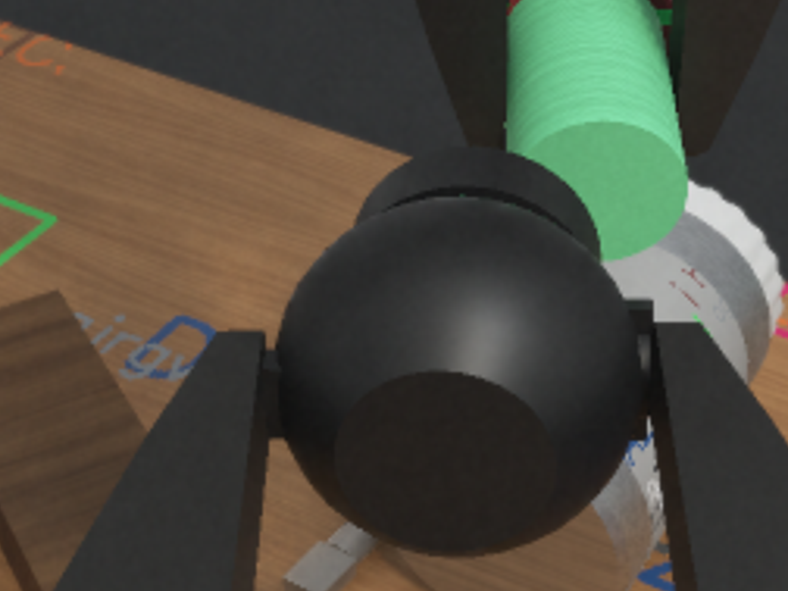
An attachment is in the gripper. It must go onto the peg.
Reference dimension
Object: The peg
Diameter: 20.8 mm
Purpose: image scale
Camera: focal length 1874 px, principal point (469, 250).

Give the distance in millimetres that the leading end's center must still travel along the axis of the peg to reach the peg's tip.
16.8 mm
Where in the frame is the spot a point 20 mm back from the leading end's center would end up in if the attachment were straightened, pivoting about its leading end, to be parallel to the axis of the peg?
(479, 386)
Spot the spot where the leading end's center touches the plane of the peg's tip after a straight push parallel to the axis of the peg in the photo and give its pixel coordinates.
(473, 163)
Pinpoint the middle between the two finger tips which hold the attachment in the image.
(459, 363)
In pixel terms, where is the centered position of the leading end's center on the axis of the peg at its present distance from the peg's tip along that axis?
(609, 288)
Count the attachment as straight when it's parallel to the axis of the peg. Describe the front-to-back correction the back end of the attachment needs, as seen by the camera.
Leaning away from the camera
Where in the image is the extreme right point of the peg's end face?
(688, 187)
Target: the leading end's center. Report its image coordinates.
(475, 257)
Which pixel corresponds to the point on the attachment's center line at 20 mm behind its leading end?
(460, 359)
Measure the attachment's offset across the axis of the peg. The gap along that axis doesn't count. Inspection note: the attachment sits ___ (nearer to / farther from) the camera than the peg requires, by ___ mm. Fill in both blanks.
Nearer to, 5.7 mm
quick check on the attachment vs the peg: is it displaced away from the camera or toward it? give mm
toward the camera, 5.7 mm
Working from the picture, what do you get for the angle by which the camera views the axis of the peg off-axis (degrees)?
38.2
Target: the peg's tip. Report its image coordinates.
(598, 193)
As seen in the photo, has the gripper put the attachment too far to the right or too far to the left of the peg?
It has put it too far to the left.
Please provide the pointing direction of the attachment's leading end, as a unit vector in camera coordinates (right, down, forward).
[0.08, -0.50, 0.86]
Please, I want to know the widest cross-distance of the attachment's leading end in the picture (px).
251
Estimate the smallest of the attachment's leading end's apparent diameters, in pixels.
215
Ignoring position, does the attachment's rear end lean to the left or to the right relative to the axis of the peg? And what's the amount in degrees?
4.6° left
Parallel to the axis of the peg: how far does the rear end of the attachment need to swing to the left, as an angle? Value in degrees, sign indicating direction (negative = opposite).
-4.6
